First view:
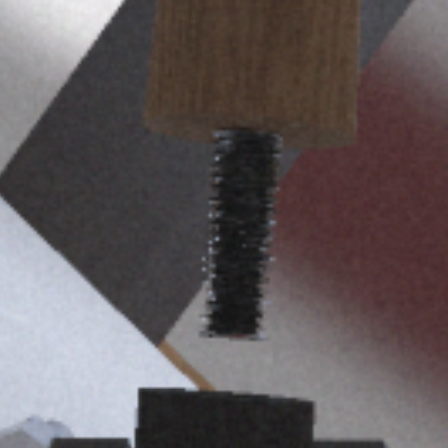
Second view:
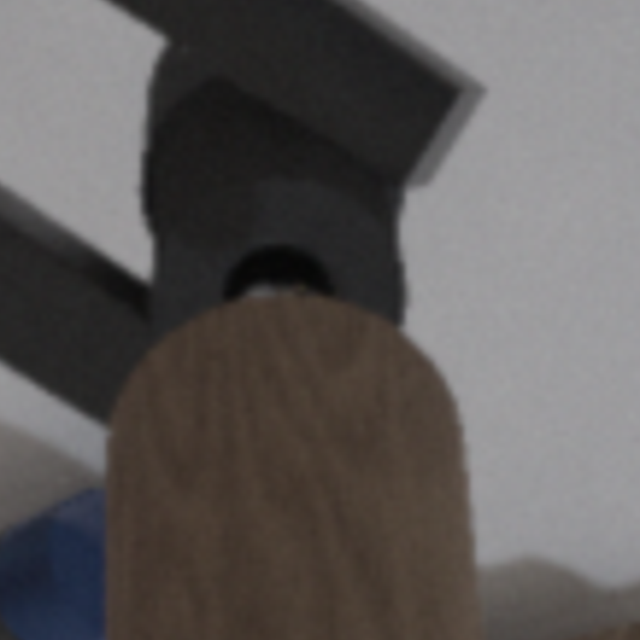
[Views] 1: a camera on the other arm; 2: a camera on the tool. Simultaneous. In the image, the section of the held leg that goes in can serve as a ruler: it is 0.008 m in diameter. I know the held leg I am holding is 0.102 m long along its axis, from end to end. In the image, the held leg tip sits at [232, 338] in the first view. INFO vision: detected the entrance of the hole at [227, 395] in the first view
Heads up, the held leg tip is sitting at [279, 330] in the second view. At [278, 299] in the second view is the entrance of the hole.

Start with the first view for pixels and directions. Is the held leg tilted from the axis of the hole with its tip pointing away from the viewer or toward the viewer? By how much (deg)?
0°
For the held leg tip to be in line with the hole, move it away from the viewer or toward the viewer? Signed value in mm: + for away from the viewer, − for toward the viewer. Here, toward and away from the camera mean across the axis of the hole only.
0
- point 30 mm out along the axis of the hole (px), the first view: [249, 126]
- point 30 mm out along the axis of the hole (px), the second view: [287, 464]
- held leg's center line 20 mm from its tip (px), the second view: [284, 441]
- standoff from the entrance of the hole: 6 mm
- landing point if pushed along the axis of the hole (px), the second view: [277, 299]
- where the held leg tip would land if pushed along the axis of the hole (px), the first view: [227, 395]
